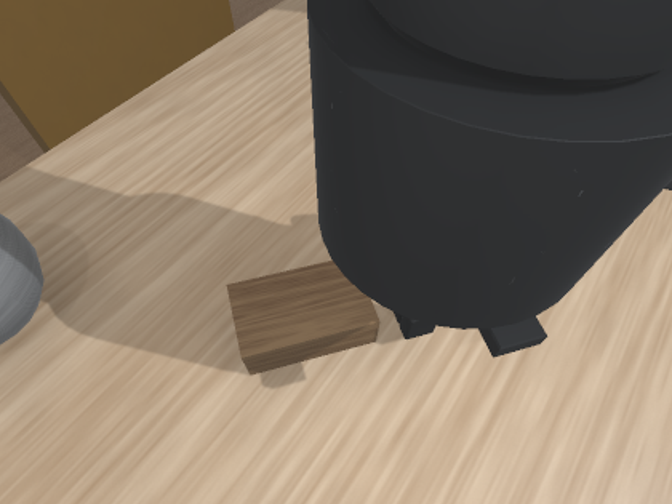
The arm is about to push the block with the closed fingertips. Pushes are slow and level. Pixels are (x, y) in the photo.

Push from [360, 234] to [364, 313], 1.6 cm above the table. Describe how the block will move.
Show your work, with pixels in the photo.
In the photo, it goes mostly down.
The center of mass is at [303, 313]. Projected to the push's height, it's at [302, 307].
The push's line passes right of the center of mass.
Pushing down, right of the center of mass, turns it clockwise.
Answer: It slides, and turns clockwise by about 40° (seen from above).
